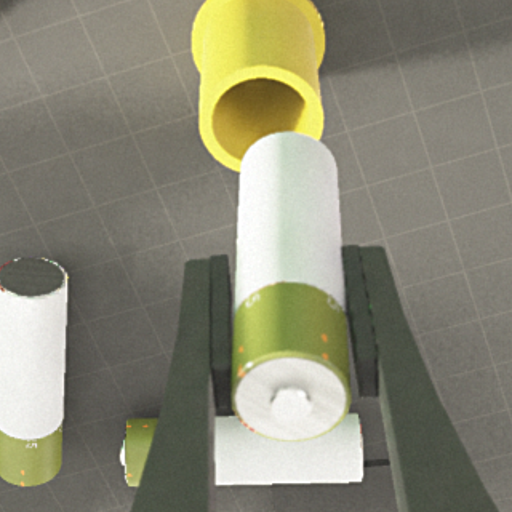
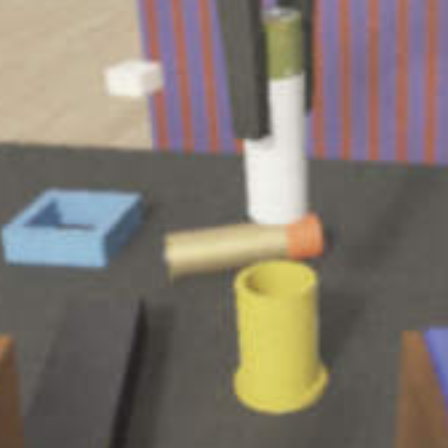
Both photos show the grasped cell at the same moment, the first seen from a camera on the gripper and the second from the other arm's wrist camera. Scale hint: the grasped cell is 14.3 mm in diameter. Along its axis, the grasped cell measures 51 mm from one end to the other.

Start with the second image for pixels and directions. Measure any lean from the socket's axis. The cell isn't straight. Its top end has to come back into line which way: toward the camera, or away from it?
away
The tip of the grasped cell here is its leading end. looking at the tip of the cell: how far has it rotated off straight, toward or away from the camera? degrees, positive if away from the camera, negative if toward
+2°
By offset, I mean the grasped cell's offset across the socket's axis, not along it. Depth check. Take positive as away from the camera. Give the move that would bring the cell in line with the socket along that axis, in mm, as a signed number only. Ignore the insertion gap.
-3.7
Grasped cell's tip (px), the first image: (288, 171)
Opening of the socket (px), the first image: (261, 121)
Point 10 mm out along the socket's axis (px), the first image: (262, 153)
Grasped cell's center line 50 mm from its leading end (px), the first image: (290, 400)
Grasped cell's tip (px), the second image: (278, 212)
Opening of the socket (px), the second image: (275, 279)
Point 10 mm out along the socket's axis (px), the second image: (274, 244)
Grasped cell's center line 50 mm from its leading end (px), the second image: (269, 13)
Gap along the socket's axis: 16.9 mm
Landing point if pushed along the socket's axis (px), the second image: (281, 272)
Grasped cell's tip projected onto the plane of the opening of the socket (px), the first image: (285, 117)
